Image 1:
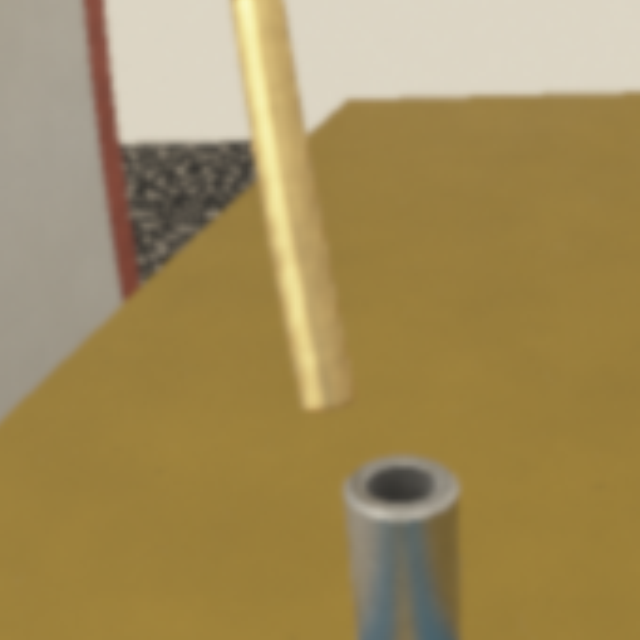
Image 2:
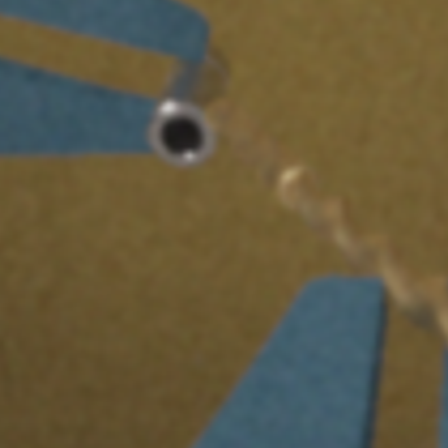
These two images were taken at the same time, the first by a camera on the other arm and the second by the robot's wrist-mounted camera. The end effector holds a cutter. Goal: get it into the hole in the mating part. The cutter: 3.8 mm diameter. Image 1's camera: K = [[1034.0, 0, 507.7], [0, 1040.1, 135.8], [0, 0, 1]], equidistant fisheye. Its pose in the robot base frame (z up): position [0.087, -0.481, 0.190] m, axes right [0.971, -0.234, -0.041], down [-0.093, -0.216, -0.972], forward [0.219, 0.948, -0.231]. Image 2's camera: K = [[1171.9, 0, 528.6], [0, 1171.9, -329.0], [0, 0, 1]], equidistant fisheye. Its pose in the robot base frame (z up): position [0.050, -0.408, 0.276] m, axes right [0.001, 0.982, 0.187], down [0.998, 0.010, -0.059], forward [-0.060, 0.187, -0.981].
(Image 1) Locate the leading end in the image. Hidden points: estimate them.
(330, 406)
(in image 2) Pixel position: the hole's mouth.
(181, 137)
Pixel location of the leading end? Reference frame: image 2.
(221, 114)
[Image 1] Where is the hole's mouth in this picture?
(400, 482)
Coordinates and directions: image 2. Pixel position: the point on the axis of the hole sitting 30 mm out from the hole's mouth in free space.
(143, 265)
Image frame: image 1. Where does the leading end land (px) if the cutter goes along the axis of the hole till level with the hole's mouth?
(333, 450)
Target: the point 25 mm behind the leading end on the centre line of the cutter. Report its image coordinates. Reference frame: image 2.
(290, 179)
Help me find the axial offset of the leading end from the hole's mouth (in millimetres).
3.5
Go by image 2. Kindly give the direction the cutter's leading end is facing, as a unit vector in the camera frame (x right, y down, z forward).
[-0.47, 0.13, 0.87]
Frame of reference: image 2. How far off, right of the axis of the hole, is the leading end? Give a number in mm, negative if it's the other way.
3.5
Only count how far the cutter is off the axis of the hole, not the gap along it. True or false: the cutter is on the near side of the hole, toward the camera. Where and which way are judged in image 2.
True
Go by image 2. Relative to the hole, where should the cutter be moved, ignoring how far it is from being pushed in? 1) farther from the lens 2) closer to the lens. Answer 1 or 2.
1
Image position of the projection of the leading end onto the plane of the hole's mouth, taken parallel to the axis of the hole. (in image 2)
(224, 103)
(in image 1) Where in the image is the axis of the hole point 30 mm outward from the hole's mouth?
(387, 17)
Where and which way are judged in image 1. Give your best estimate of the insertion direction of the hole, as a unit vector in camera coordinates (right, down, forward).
[-0.01, 0.97, 0.24]
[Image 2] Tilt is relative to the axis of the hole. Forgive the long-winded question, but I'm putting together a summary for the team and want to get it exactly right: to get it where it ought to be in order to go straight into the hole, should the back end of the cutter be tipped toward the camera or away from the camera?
Away
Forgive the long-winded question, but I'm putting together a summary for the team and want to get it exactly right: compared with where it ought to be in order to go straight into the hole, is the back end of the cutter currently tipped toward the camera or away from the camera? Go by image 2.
Toward
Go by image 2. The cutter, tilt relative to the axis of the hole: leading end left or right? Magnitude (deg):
15° left
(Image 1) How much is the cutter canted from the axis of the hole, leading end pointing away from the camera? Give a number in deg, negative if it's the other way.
-18
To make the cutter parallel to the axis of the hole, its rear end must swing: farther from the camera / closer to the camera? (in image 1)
Closer
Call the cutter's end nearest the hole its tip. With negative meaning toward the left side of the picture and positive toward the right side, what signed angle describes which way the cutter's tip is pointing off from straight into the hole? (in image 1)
+8°
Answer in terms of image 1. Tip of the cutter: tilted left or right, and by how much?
Right by 8°
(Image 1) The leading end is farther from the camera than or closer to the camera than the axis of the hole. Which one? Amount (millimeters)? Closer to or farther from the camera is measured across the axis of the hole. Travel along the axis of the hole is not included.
4.5 mm farther
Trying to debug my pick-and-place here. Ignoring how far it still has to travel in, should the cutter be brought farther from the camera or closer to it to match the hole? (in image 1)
Closer
